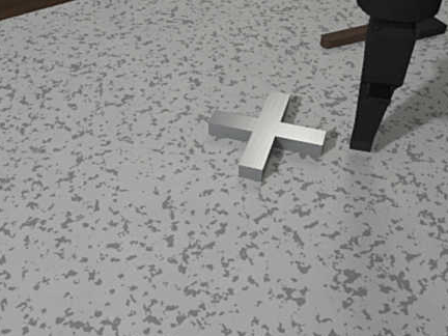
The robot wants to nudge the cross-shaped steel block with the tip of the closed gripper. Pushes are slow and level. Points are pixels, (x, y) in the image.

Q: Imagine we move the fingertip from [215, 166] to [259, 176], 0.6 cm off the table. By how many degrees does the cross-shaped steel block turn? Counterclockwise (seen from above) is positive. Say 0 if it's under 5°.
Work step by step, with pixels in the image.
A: In the image, it goes mostly right.
The center of mass is at [266, 132].
The push's line passes below the center of mass.
Pushing right, below the center of mass, turns it counterclockwise.
Answer: 22
